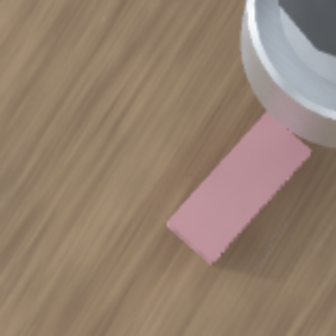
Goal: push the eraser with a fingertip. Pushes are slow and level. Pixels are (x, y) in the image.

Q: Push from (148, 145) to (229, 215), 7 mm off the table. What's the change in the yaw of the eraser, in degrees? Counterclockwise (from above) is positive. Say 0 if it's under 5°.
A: 42
